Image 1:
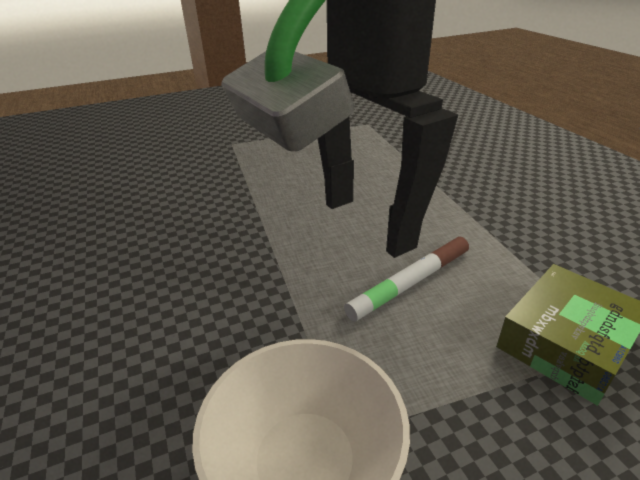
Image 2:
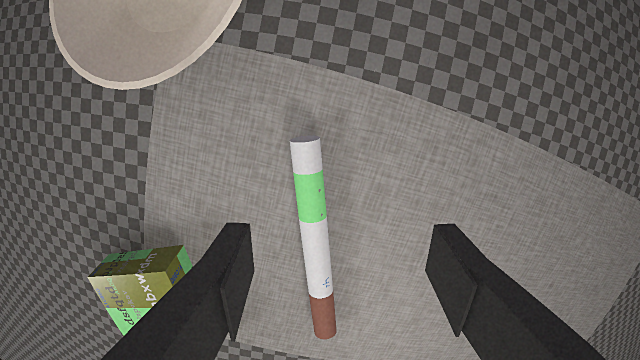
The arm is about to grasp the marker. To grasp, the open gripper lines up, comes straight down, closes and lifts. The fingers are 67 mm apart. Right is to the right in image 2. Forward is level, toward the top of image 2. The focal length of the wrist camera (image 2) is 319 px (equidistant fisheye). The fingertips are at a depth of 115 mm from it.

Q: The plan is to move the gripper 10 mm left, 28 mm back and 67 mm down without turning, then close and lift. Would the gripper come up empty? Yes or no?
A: No
